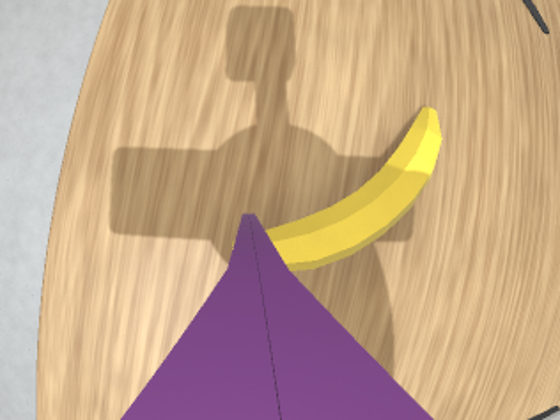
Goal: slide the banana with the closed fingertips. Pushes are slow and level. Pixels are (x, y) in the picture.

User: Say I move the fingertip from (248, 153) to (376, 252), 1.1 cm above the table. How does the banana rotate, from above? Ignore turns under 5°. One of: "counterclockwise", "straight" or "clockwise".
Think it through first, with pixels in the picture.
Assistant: In the picture, it goes mostly right.
The center of mass is at (365, 203).
The push's line passes below the center of mass.
Pushing right, below the center of mass, turns it counterclockwise.
Answer: counterclockwise
